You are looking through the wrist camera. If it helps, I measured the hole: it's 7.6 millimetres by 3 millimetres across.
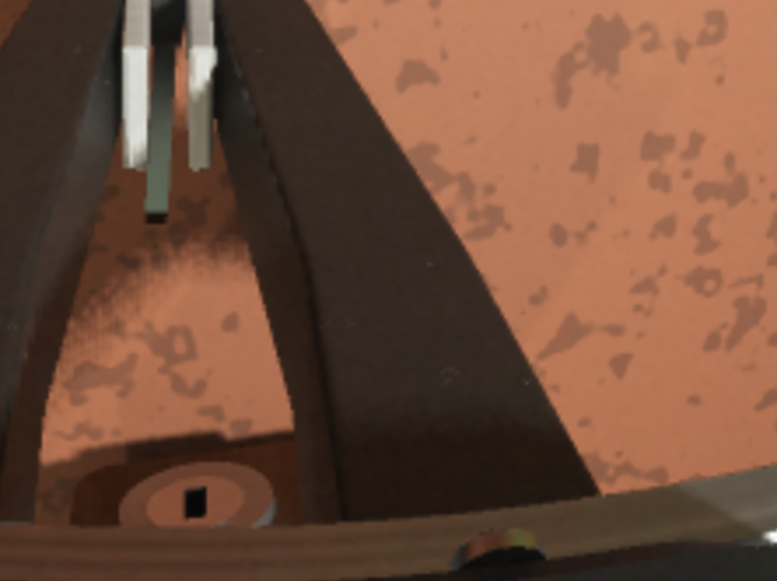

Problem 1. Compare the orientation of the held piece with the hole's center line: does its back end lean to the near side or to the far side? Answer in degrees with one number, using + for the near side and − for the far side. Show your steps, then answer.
If it were straight, the held piece would be seen about 68° from end-on
It's seen about 63° from end-on
Its back end leans 68 - 63 = 5° to the near side, so its tip points to the far side
So: +5

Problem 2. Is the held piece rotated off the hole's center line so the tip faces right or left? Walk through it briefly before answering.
Tip at (155, 220)
20 mm back along its center line: (163, 71)
If it were straight, that would be at (126, 69)
The difference has a component of 36.0 px right
At about 8.44 px/mm, that's 36.0 / 8.44 = 4.3 mm
Its back end leans asin(4.3 / 20) = 12° that way, so its tip points left
So: left

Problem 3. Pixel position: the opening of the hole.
(195, 502)

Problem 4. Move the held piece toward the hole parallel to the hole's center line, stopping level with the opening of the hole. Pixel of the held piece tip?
(215, 510)

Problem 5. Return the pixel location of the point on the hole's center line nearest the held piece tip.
(134, 215)
